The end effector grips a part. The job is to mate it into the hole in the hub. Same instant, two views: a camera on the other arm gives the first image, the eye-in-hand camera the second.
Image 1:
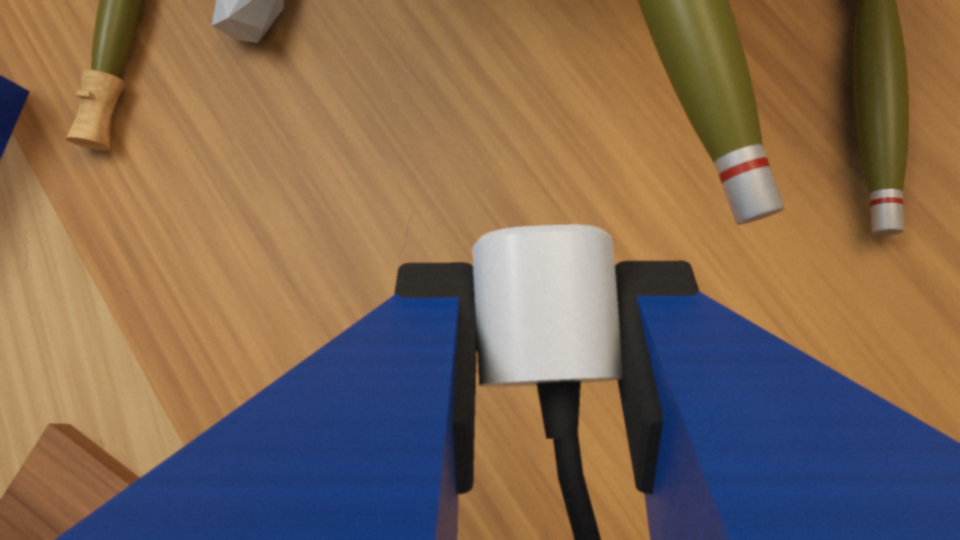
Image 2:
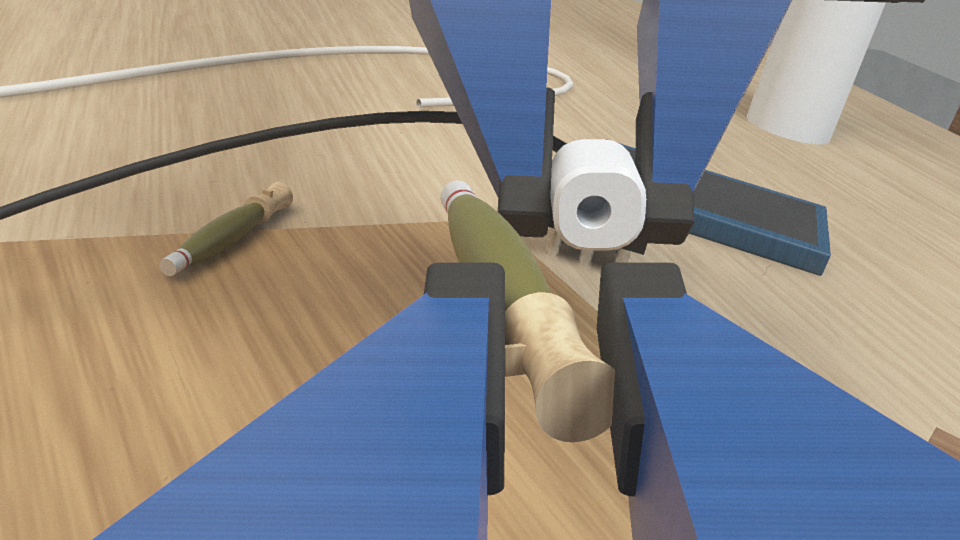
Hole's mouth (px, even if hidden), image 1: (549, 238)
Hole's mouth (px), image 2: (593, 212)
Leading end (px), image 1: (760, 216)
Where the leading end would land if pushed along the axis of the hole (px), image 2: (456, 194)
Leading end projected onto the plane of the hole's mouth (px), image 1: (761, 223)
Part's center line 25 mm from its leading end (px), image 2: (490, 253)
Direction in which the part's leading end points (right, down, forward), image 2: [-0.21, -0.40, 0.89]
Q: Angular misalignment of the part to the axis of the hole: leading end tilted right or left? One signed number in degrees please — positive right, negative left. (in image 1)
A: 14
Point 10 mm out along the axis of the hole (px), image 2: (599, 235)
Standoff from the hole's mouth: 0.8 mm
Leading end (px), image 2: (456, 195)
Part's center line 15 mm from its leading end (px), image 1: (715, 91)
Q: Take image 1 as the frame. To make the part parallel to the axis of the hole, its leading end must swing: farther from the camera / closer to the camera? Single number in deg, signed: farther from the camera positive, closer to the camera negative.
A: -4
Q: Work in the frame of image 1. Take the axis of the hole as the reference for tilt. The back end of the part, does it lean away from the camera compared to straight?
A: No
